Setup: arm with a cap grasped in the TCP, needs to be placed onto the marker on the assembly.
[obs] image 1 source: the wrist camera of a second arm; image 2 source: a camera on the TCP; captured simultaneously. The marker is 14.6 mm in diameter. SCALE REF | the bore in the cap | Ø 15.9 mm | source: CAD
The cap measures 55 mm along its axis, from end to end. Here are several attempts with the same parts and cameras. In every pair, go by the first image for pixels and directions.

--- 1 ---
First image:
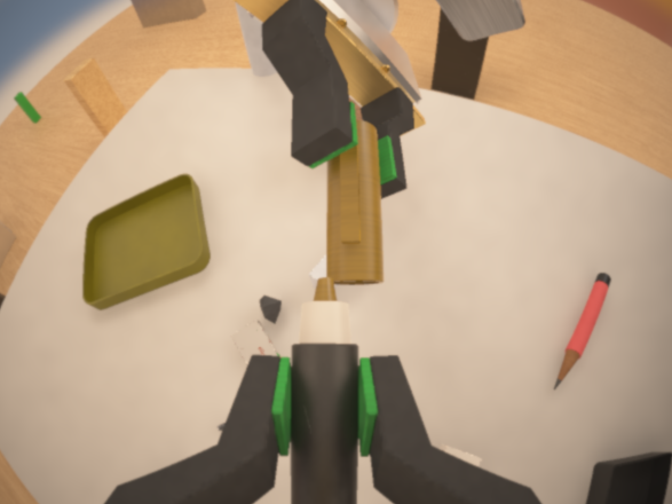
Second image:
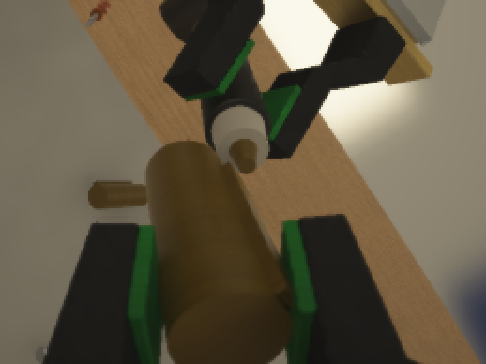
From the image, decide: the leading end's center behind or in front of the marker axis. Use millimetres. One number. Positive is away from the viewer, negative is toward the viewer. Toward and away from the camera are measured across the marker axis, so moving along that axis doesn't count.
12.0
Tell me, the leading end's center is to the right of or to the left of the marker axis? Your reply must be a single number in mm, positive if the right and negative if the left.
9.1
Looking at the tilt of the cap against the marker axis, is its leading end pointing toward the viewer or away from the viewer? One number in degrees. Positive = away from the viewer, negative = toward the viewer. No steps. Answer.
8
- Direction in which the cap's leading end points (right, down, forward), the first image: [-0.01, 0.97, -0.23]
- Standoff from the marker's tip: 1.4 mm

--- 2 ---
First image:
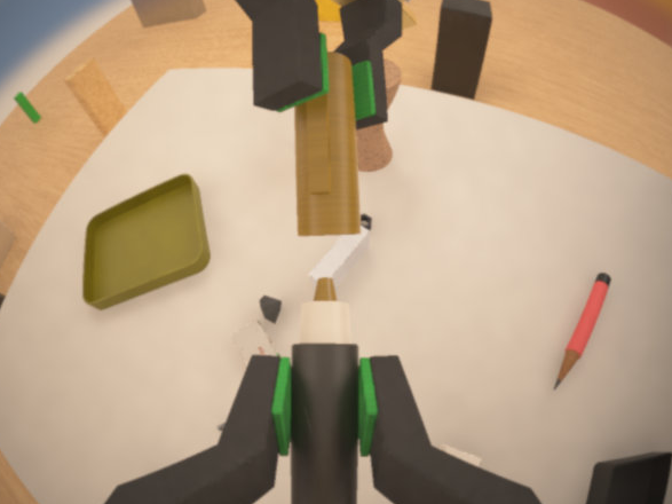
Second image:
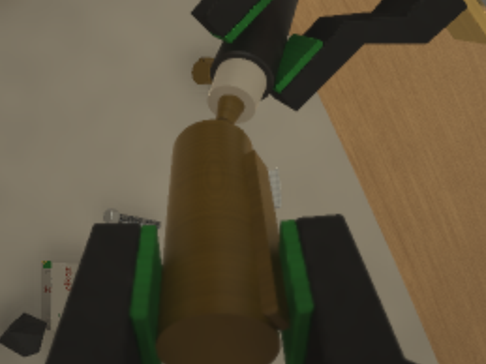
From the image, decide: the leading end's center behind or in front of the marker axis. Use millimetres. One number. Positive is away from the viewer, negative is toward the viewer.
-2.1
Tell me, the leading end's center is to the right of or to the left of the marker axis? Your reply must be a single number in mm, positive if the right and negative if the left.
1.1
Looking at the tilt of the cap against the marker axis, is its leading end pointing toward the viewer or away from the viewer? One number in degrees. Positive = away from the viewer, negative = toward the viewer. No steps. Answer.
21
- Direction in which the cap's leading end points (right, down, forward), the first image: [0.04, 1.00, 0.00]
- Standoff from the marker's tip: 12.7 mm

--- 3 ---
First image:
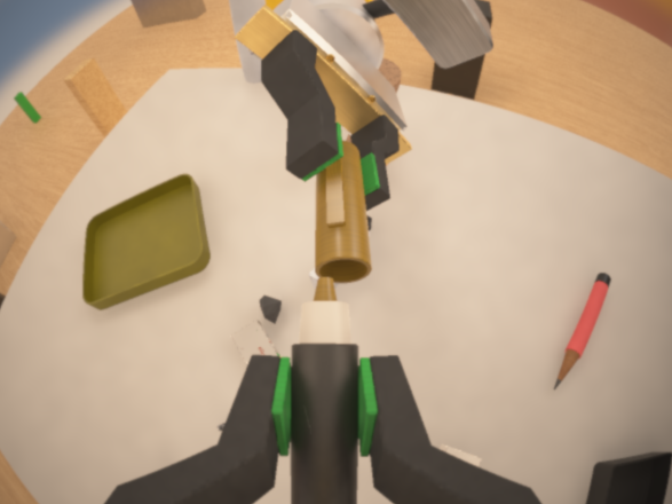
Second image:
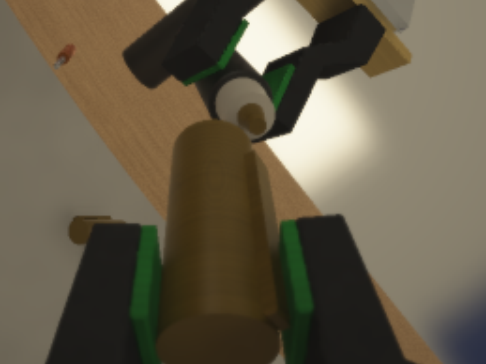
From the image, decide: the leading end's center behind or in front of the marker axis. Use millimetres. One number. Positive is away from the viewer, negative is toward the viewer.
11.4
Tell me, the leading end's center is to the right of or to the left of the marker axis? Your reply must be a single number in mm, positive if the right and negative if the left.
5.5
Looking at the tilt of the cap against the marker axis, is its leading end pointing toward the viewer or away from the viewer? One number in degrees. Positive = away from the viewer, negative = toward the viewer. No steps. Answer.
-13
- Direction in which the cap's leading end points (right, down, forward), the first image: [0.00, 0.83, -0.56]
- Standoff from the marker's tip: 5.2 mm

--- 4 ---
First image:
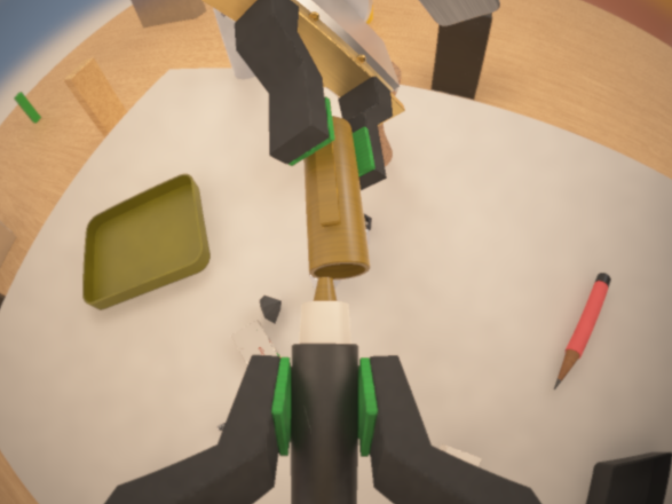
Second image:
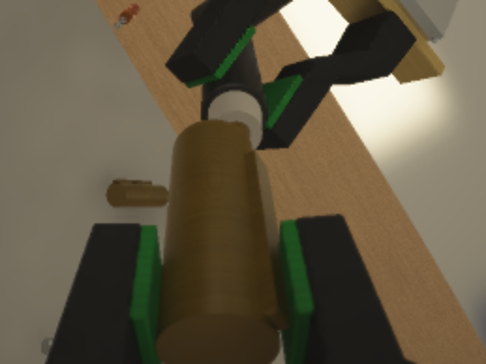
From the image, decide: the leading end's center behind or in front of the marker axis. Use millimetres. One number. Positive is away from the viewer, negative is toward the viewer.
4.0
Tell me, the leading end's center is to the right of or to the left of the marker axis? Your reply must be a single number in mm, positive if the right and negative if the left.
4.3
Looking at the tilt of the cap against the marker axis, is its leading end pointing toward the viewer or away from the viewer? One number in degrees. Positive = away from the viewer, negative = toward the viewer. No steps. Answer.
-2
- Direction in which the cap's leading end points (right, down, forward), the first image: [0.06, 0.92, -0.40]
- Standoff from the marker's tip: 3.2 mm
